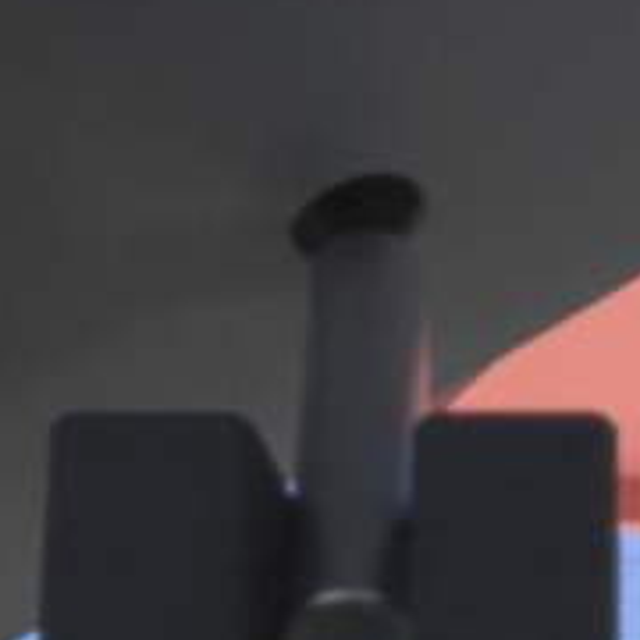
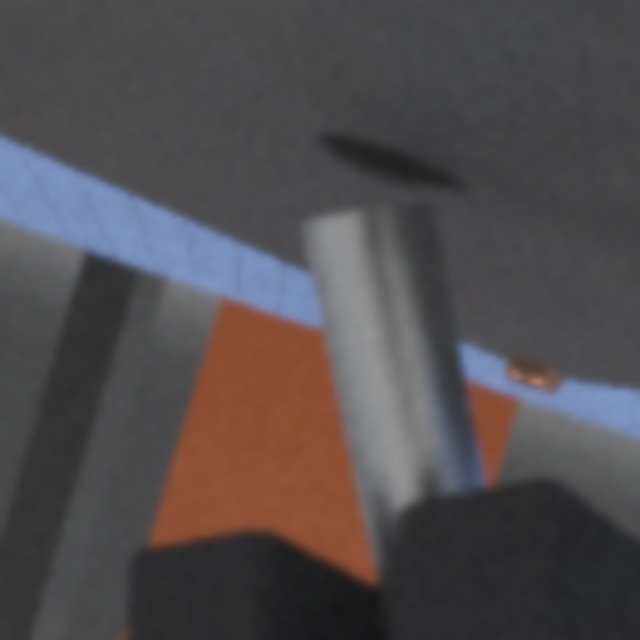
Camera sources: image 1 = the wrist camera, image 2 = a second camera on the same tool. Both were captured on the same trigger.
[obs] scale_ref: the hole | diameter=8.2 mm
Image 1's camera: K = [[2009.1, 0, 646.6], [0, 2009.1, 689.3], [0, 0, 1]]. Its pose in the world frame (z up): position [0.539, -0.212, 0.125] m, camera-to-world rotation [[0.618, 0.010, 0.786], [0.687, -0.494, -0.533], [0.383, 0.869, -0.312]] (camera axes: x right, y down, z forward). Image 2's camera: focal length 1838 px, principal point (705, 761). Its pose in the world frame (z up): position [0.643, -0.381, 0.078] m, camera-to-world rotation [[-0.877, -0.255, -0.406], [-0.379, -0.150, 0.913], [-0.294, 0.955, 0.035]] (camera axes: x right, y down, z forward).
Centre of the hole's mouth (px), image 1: (358, 222)
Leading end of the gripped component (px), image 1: (370, 281)
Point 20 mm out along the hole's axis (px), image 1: (475, 496)
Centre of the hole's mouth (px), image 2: (392, 167)
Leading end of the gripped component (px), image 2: (366, 212)
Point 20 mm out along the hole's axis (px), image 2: (289, 510)
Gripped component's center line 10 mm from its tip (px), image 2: (403, 394)
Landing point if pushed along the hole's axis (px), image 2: (383, 157)
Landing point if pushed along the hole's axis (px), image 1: (353, 240)
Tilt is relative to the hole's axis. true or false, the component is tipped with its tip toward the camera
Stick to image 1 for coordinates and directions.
false
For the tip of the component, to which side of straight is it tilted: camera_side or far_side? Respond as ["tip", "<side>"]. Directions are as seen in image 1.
["tip", "far_side"]
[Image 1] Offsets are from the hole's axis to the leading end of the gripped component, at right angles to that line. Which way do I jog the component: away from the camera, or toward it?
toward
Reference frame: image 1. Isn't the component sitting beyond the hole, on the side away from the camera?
Yes
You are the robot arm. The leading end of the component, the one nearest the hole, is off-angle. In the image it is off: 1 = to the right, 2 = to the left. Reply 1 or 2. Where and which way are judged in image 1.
1
